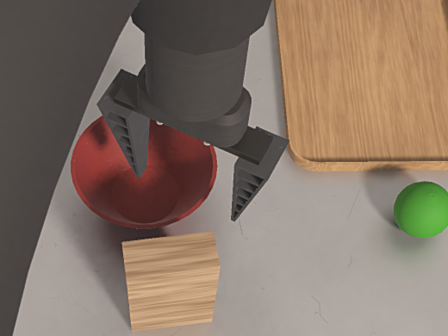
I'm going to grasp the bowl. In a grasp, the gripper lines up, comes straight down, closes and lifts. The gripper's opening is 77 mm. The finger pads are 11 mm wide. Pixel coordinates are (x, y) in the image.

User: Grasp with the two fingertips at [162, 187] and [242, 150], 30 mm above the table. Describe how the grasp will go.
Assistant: It swings in the fingers, since they grip too far from its center of mass.
